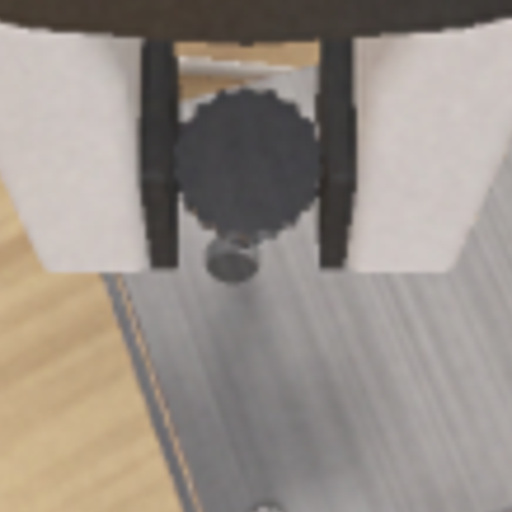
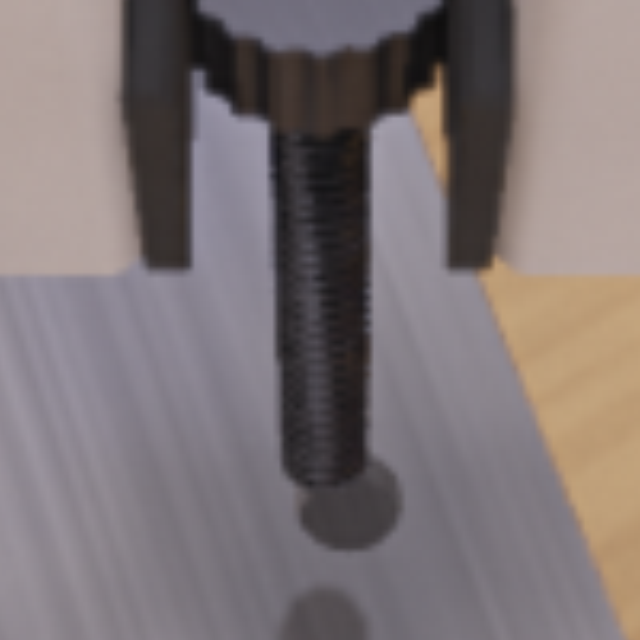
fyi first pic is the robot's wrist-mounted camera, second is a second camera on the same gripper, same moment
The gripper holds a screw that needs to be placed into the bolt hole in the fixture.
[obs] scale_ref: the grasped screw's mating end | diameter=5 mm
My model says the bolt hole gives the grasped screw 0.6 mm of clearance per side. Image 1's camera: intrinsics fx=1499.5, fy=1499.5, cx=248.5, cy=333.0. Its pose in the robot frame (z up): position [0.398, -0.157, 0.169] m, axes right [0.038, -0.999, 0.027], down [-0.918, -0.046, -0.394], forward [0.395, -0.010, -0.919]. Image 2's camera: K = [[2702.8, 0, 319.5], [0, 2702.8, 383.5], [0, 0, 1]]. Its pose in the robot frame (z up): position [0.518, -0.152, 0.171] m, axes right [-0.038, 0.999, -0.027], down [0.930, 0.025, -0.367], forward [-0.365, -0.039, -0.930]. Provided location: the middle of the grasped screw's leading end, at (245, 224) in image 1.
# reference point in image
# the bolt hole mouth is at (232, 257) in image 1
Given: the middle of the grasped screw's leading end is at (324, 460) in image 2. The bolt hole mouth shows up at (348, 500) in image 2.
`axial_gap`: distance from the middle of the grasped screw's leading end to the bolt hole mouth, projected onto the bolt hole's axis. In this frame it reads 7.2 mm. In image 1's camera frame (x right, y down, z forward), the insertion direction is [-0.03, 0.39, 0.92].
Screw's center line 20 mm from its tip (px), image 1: (246, 192)
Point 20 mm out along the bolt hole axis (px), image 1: (235, 163)
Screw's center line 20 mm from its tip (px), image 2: (321, 201)
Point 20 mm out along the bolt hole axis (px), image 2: (341, 369)
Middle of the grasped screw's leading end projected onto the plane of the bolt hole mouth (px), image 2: (327, 504)
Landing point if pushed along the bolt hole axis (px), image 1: (243, 256)
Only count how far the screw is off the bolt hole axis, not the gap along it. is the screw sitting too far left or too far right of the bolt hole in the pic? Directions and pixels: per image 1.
too far right
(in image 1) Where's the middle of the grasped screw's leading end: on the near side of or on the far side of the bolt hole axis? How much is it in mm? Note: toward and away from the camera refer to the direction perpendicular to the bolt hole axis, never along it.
0.2 mm to the far side
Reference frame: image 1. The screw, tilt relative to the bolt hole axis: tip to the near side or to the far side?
Far side
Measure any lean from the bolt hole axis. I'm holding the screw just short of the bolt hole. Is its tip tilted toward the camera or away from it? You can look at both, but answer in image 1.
Away from the camera.
